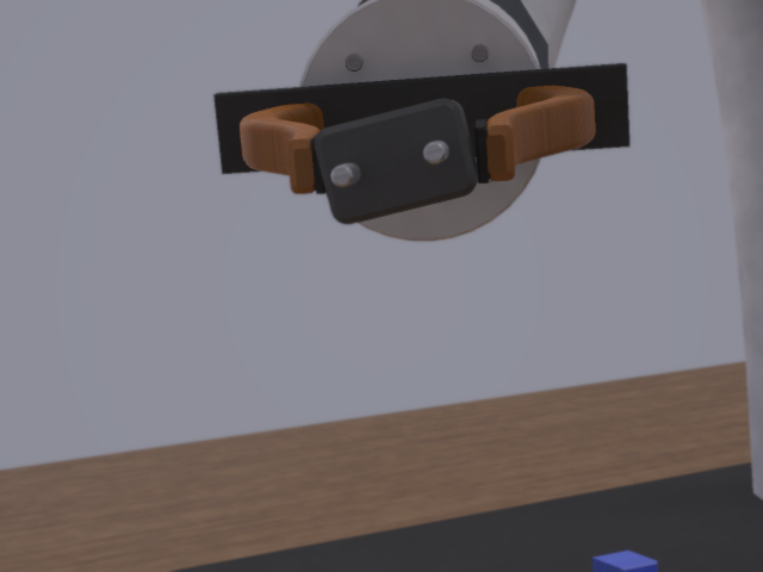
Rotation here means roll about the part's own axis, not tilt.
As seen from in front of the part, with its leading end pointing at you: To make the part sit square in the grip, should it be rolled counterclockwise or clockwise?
clockwise
